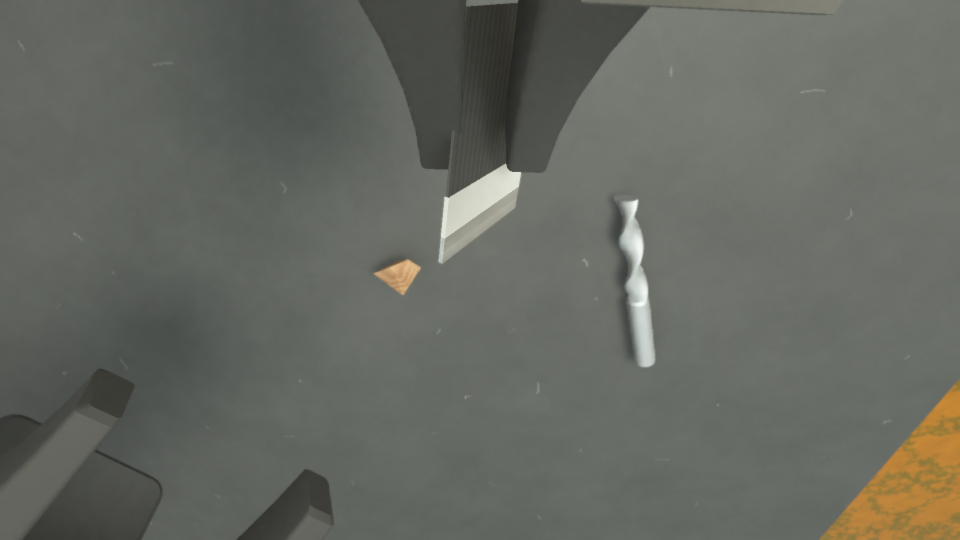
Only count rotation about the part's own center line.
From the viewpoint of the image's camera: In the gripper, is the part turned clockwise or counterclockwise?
clockwise
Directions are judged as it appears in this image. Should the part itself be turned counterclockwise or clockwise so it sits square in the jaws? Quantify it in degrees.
counterclockwise, 29°
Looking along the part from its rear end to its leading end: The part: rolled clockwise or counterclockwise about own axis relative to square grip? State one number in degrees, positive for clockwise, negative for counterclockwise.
29
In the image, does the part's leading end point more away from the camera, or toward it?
away
